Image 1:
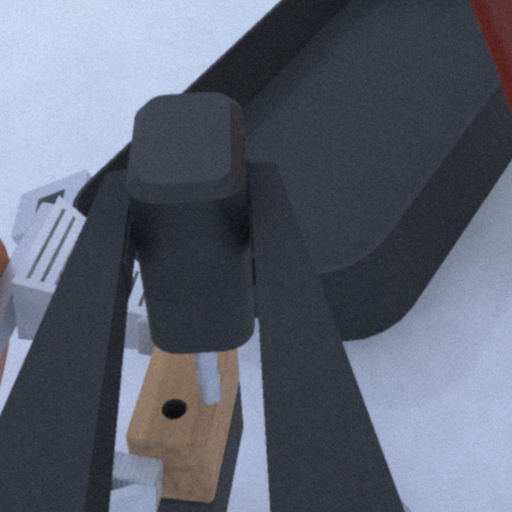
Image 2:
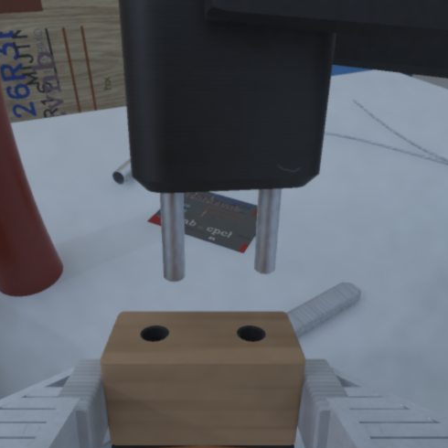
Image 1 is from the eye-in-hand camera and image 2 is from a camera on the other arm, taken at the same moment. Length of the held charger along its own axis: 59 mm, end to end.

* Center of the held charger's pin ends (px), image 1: x=210, y=362
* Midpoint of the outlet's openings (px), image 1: x=183, y=375
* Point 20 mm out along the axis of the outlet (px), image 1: x=175, y=312
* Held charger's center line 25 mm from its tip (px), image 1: x=201, y=277
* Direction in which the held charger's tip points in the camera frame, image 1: [0.03, 0.81, 0.59]
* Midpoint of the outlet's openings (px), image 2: x=202, y=333
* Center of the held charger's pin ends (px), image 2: x=220, y=274
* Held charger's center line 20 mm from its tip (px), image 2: x=222, y=176
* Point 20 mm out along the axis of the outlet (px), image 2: x=202, y=237
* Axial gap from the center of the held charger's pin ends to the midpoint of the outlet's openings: 0.009 m
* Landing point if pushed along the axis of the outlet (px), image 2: x=219, y=313
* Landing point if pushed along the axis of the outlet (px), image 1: x=213, y=390
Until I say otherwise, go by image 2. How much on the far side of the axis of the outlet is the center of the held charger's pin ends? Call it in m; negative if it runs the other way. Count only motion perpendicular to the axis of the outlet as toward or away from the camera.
0.008
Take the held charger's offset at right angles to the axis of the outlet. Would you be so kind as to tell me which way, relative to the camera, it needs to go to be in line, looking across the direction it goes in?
Toward the camera
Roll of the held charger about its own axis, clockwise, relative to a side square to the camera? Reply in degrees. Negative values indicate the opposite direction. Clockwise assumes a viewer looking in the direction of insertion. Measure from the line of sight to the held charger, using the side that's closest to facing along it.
-14
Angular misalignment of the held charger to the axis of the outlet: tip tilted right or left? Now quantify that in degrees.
0°
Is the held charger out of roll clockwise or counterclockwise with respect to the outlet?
Counterclockwise
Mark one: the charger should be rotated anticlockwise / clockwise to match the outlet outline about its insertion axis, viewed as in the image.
clockwise
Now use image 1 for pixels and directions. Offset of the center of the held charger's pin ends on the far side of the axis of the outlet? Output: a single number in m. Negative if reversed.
-0.006
